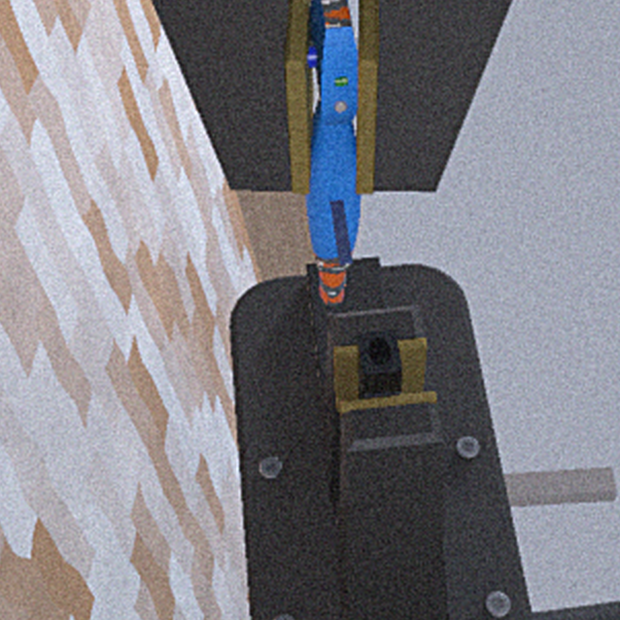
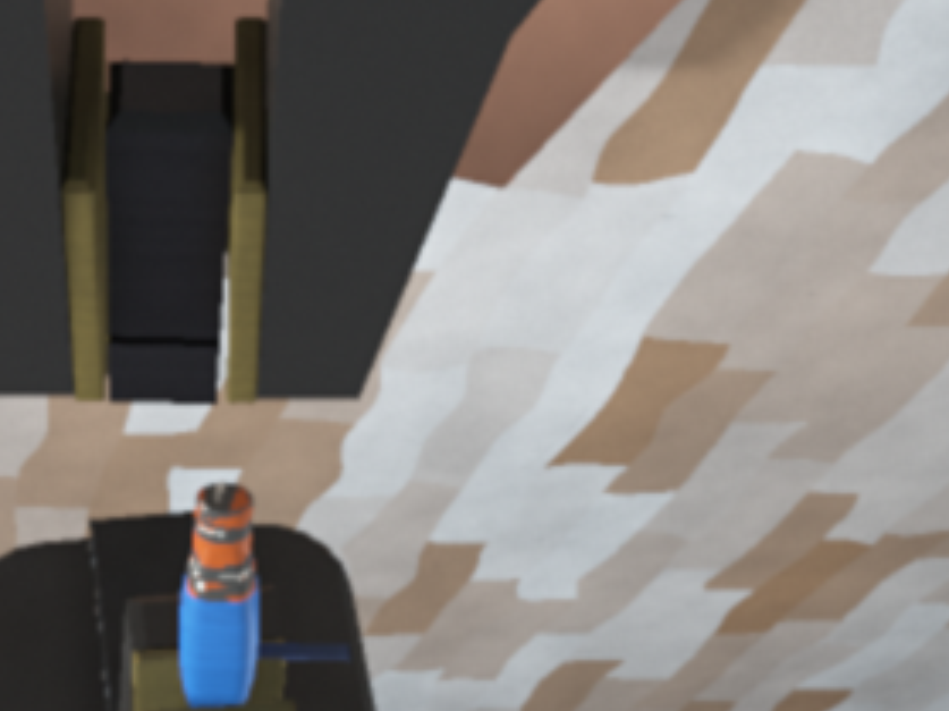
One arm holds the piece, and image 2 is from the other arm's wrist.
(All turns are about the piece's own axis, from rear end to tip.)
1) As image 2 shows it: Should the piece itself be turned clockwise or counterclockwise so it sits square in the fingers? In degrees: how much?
Counterclockwise, 8°
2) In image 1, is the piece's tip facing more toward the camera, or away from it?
Away
